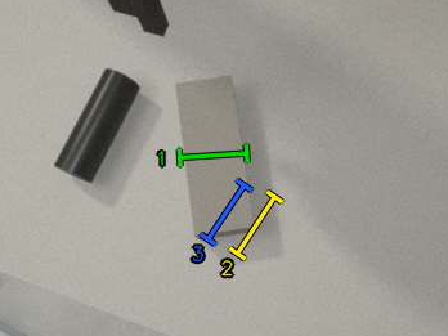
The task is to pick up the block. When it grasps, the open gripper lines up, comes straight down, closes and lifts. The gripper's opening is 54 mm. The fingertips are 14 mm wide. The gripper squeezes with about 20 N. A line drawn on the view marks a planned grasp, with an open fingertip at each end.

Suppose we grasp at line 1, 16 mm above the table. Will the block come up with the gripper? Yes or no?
Yes
